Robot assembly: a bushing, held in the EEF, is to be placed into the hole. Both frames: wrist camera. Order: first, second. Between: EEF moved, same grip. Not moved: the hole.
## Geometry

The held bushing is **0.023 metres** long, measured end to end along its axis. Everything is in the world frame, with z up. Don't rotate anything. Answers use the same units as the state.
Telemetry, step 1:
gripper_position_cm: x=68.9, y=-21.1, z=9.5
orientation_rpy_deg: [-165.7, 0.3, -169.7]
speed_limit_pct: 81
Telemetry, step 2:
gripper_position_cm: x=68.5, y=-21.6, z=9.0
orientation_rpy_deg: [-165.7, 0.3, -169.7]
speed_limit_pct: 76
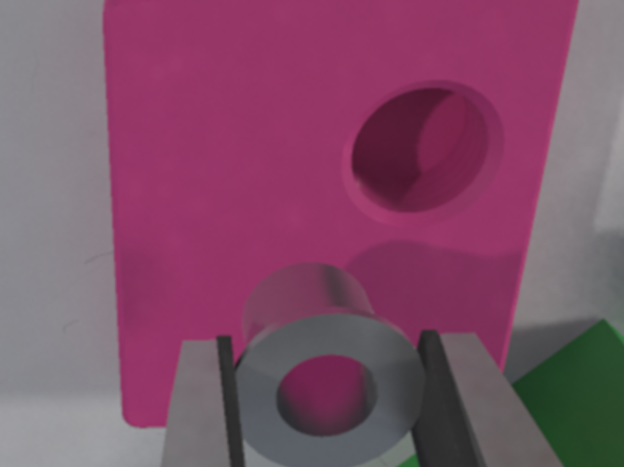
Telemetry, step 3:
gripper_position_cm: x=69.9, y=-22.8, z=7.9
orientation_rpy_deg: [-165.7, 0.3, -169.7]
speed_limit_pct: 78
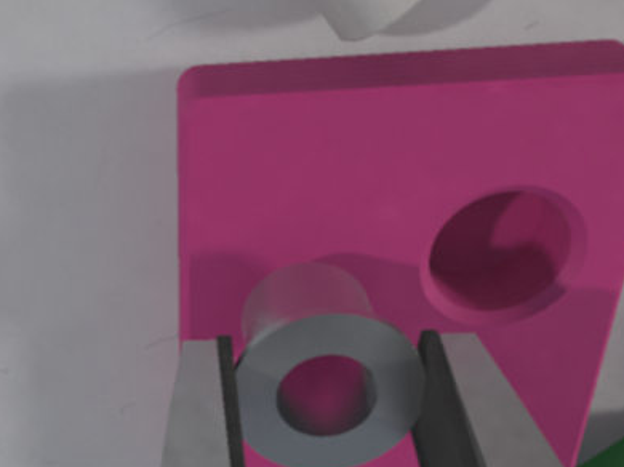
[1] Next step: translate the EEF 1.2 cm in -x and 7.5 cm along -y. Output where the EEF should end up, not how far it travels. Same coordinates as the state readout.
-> x=68.7, y=-30.3, z=7.9
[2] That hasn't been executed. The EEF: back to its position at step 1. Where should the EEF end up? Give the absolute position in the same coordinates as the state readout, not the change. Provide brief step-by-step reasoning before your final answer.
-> Now at x=69.9, y=-22.8, z=7.9
Move by x=-1.0, y=1.7, z=1.6
x: 69.9 - 1.0 = 68.9
y: -22.8 + 1.7 = -21.1
z: 7.9 + 1.6 = 9.5
=> x=68.9, y=-21.1, z=9.5
